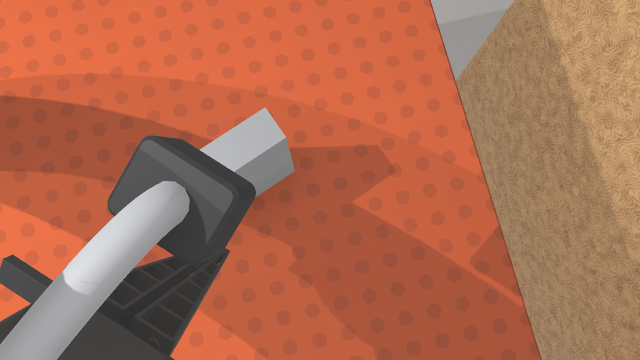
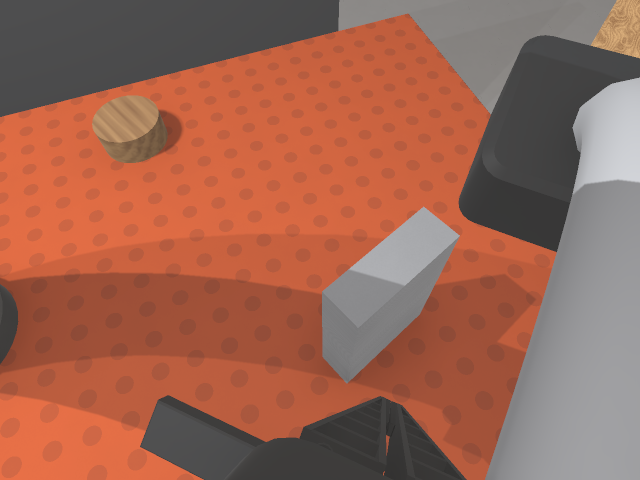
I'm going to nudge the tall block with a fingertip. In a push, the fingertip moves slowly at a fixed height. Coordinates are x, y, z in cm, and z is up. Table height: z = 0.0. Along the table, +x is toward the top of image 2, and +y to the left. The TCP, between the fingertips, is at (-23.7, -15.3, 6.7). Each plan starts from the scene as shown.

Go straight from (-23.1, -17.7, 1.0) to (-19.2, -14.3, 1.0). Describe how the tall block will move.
It slides, and turns clockwise by about 20° (seen from above).

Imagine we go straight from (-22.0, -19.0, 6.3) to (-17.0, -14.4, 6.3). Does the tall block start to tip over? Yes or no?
Yes

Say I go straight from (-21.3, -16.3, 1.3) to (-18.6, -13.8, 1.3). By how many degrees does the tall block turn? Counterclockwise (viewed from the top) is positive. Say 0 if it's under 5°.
-32

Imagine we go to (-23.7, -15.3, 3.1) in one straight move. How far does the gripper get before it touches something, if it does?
All the way
